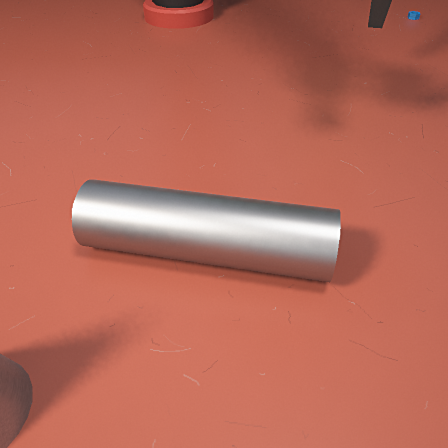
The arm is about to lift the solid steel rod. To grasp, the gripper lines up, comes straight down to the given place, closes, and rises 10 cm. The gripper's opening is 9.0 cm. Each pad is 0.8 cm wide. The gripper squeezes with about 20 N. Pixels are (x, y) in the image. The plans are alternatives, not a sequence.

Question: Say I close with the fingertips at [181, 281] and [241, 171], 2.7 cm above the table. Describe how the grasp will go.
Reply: It slips out of the fingers as they lift.

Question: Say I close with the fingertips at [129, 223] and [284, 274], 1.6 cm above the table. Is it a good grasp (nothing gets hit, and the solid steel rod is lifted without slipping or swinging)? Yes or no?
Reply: No

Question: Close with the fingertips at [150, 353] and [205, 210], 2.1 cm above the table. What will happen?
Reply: A finger hits the solid steel rod on the way in.

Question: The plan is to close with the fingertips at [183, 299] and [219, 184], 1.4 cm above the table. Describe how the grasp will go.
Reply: It's held firmly, and lifts cleanly.

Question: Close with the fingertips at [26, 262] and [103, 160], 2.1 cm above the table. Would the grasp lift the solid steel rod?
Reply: No.

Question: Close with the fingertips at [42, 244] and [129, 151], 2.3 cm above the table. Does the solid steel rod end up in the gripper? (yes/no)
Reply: no

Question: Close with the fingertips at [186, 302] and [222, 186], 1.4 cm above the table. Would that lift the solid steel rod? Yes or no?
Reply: Yes
